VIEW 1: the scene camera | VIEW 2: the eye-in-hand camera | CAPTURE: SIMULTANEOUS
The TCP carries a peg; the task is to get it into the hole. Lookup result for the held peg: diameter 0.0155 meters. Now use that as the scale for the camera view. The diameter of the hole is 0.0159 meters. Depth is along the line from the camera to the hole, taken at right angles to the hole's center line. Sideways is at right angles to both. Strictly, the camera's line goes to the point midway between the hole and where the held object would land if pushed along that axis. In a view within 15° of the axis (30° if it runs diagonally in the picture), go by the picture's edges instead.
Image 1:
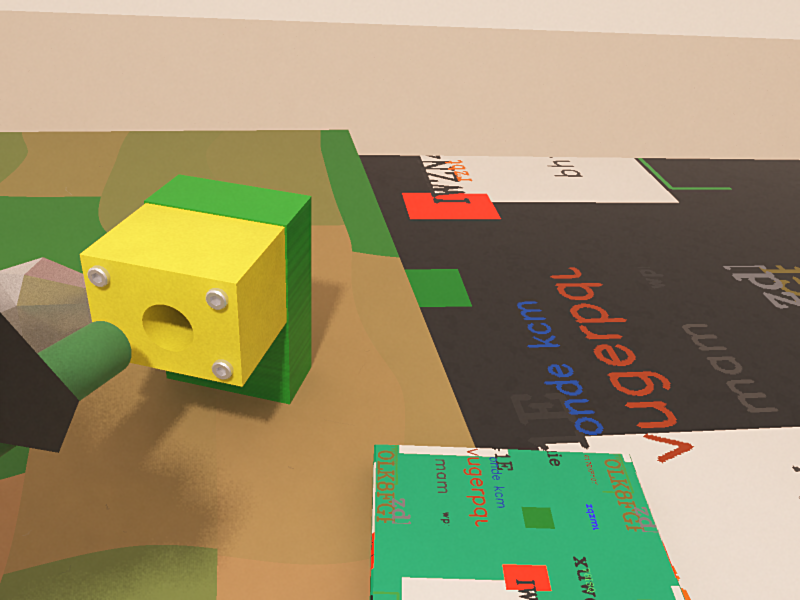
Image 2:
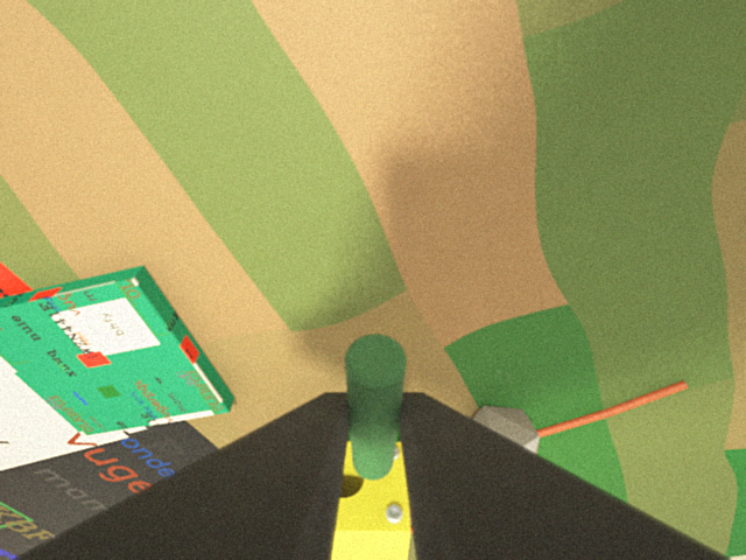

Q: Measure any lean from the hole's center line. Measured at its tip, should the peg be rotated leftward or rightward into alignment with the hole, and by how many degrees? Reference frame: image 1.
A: Leftward, 8.2°
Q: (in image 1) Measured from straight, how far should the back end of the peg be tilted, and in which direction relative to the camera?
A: 9.0°, away from the camera
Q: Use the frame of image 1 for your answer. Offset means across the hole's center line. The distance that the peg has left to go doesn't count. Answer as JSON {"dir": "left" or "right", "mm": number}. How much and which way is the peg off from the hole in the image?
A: {"dir": "left", "mm": 8.3}
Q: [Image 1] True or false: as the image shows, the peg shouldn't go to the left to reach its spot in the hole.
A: True
